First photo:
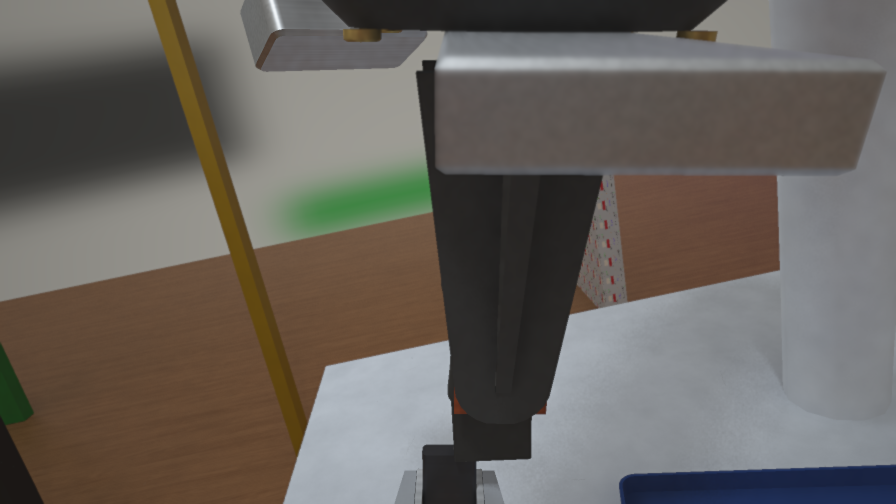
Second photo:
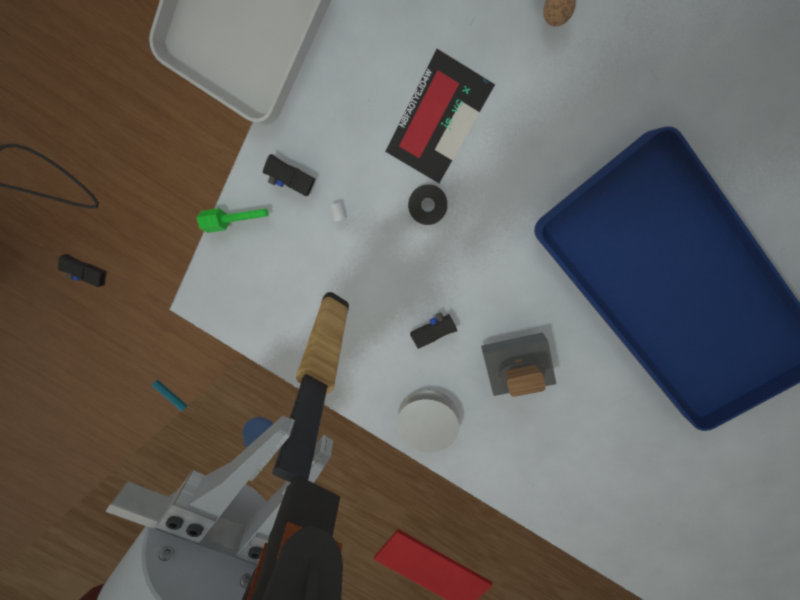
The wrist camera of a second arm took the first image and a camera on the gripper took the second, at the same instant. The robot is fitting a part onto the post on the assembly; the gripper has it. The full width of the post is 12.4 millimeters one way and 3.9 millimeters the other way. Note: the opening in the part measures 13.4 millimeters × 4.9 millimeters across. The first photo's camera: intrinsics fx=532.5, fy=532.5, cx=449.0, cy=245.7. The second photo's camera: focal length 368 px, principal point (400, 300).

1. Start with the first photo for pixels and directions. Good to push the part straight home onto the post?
No. Tilt the part's back end 2.6° to the right and 5.1° away from the viewer, pivoting on its leading end. Move the part 10 mm to the left. Then push it straight on.

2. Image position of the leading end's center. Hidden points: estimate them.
(491, 447)

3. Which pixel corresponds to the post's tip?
(449, 449)

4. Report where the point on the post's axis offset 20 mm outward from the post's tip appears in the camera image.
(449, 371)

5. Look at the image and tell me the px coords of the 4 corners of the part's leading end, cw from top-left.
(454, 436), (526, 433), (531, 460), (454, 463)

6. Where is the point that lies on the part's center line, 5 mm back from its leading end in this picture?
(491, 430)

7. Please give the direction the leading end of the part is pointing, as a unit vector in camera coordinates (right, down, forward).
[0.05, 0.93, 0.36]

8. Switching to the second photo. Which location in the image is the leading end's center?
(313, 491)

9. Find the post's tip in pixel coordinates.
(290, 477)

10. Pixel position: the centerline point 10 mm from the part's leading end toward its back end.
(305, 520)

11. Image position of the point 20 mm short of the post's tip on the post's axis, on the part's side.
(274, 537)

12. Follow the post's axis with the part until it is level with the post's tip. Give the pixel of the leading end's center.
(314, 489)

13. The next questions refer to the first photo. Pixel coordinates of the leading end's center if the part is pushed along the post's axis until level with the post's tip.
(491, 451)

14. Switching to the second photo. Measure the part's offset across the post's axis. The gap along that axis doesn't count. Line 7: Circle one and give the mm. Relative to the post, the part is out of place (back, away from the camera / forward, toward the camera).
Back, away from the camera, 4 mm

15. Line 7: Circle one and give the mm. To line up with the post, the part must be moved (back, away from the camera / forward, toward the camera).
Forward, toward the camera, 4 mm
